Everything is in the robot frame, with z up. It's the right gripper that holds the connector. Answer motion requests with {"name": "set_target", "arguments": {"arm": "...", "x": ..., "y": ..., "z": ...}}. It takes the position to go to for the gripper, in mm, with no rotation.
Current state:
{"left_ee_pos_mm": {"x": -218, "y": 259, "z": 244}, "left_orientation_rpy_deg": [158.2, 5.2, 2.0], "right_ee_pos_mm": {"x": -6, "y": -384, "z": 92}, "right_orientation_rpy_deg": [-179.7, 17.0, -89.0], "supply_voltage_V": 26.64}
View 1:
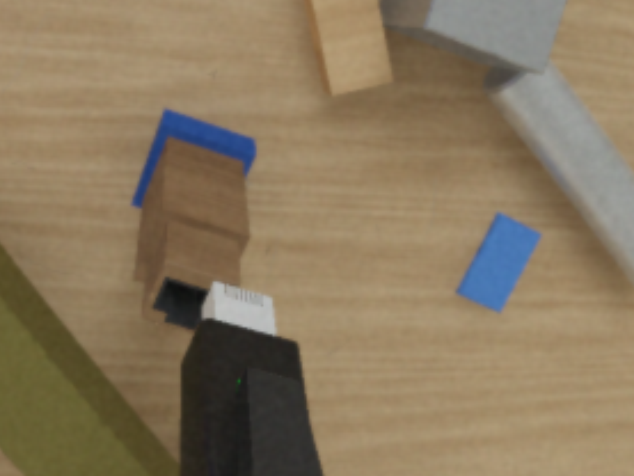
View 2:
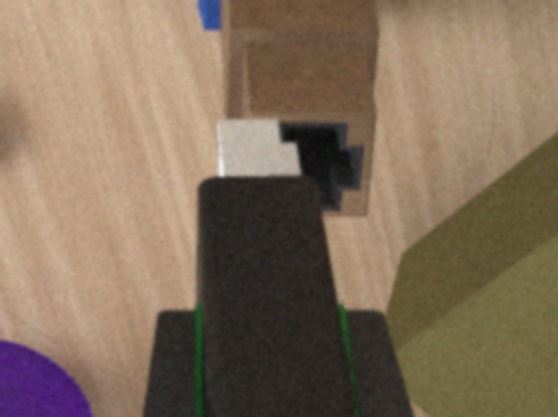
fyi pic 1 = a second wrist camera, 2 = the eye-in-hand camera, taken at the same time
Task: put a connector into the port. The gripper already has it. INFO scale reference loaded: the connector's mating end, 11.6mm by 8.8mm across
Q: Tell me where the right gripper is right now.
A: {"x": -6, "y": -384, "z": 92}
